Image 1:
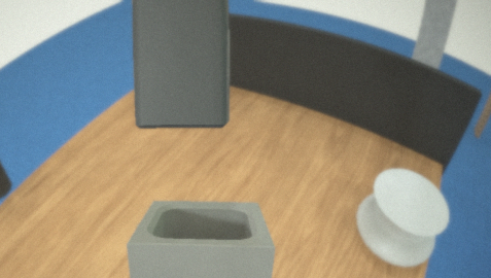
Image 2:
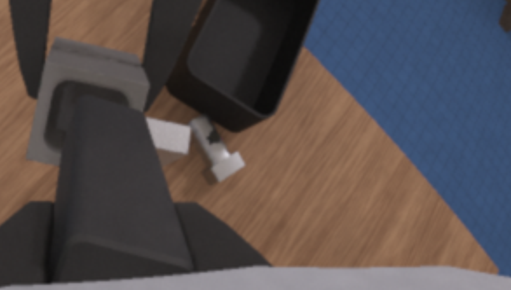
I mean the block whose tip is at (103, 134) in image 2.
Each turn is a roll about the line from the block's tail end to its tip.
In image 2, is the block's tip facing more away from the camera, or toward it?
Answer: away

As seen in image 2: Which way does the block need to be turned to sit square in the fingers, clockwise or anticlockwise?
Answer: anticlockwise

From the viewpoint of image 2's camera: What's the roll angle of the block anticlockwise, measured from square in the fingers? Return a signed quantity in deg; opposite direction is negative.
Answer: -17
